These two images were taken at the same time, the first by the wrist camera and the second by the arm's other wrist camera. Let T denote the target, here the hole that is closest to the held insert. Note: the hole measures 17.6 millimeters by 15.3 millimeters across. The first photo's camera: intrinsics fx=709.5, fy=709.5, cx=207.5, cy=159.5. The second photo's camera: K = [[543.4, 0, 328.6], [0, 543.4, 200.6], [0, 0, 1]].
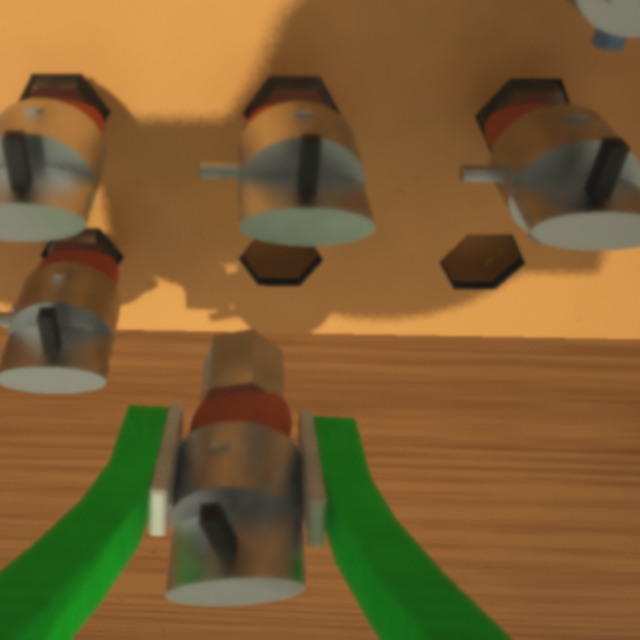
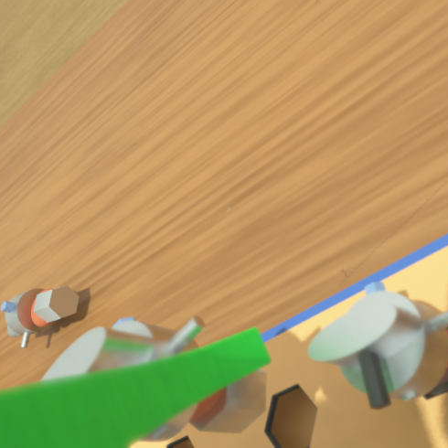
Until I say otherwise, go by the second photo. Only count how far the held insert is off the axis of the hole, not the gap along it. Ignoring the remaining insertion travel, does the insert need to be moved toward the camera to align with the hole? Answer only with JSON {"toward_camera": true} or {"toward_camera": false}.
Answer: {"toward_camera": false}
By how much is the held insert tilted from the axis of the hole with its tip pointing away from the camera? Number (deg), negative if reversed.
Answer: 3
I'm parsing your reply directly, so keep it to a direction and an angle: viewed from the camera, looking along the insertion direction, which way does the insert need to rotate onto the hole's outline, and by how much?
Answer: clockwise 17°
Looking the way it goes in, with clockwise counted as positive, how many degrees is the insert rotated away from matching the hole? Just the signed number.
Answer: -17
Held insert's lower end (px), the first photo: (242, 354)
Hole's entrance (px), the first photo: (280, 259)
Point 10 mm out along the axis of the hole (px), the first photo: (283, 292)
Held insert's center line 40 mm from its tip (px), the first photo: (234, 572)
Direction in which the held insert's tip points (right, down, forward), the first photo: [0.07, -0.55, 0.83]
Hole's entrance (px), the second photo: (290, 420)
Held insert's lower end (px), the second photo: (243, 395)
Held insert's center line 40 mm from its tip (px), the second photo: (81, 373)
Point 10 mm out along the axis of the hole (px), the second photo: (263, 417)
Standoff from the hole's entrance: 25.6 mm
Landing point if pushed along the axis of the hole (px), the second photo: (314, 404)
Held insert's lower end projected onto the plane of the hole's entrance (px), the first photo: (241, 262)
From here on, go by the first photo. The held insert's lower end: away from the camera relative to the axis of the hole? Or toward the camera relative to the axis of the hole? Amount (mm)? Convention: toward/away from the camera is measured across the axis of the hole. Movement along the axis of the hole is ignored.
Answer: Away, 0.6 mm
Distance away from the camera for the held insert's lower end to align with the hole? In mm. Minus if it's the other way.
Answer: -0.6
